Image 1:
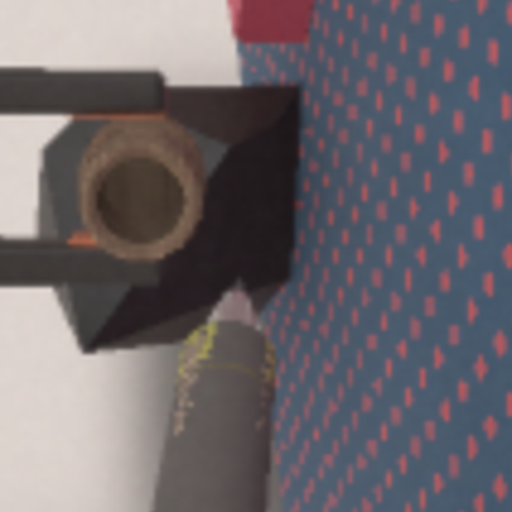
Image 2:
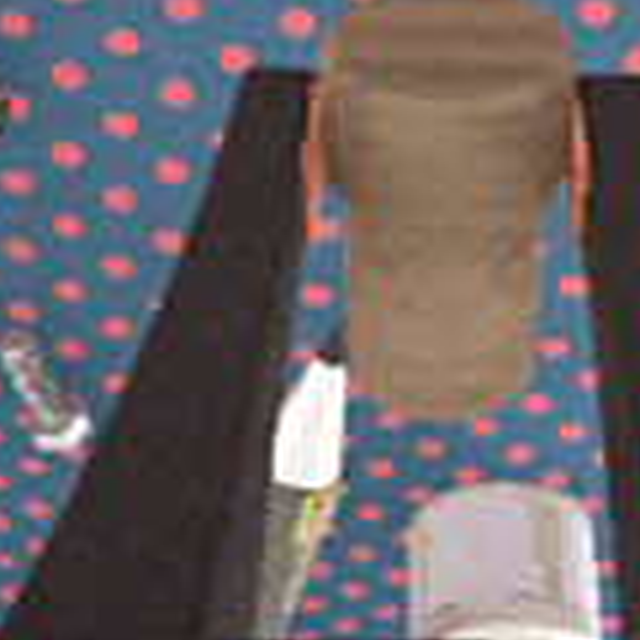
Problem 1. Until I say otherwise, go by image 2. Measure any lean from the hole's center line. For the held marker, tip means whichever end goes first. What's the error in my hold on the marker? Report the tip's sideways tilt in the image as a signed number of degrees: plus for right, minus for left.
16°

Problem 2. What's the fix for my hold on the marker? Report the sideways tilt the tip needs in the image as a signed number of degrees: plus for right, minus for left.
-16°

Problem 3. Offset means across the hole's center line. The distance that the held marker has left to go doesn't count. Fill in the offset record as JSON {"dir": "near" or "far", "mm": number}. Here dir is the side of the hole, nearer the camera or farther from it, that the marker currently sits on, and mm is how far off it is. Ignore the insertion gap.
{"dir": "far", "mm": 14.3}

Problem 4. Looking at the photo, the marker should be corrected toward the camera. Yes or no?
Yes

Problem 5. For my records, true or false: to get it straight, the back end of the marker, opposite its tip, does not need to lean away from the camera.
False

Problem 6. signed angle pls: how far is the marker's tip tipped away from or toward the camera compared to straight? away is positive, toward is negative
+6°

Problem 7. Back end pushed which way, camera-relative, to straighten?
Away from the camera.

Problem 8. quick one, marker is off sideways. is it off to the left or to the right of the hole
to the left

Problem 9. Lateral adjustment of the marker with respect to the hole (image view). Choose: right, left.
Right

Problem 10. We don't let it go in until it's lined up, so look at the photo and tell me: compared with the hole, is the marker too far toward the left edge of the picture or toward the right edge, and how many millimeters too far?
Toward the left edge, 9.9 mm
